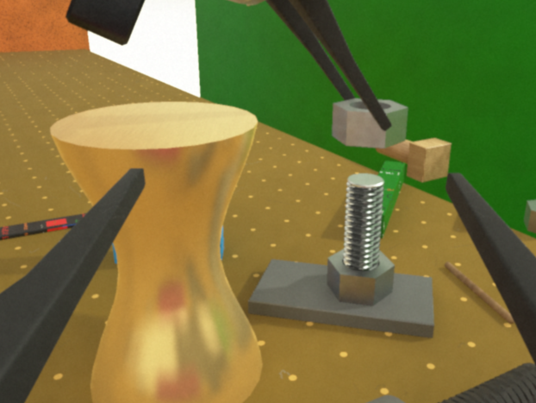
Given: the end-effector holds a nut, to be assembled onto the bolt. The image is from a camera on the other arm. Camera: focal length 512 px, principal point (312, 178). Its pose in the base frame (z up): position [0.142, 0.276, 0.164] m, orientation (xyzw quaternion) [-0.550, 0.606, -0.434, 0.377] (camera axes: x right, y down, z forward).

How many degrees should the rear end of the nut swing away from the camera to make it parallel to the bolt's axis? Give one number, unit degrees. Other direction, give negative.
-0.1
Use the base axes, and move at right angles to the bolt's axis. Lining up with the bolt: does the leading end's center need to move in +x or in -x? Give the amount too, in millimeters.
0 mm
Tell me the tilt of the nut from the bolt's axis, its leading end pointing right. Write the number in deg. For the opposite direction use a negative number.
+0.1
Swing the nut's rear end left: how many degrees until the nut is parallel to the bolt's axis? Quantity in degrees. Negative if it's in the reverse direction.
-0.1
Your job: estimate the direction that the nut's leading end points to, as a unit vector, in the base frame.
[0.00, 0.00, -1.00]
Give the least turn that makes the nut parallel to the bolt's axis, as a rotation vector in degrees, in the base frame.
[0, 0, 0]
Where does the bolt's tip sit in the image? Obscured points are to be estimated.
(365, 179)
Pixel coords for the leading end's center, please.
(368, 138)
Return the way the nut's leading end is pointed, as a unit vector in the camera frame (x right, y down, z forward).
[-0.02, 0.94, 0.34]
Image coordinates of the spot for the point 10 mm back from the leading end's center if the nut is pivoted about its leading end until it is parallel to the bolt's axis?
(369, 119)
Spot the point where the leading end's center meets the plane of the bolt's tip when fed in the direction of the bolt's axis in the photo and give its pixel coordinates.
(365, 179)
